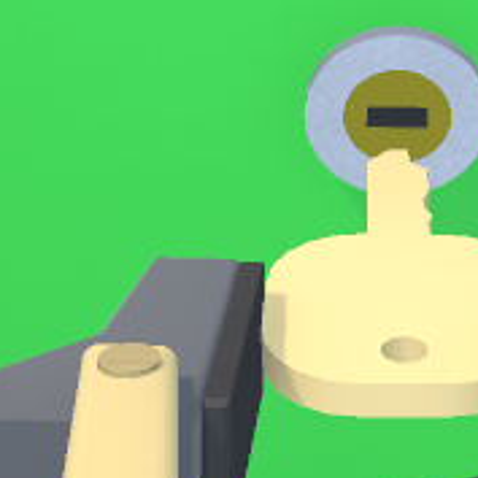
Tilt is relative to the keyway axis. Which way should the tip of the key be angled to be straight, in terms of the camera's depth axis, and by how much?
Toward the camera, 5°

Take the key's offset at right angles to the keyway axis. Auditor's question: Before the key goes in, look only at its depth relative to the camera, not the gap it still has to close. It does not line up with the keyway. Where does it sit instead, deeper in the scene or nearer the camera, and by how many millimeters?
Nearer the camera, 2.5 mm

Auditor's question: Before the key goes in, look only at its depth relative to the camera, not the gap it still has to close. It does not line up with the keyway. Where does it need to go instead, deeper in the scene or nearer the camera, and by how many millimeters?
Deeper in the scene, 2.5 mm
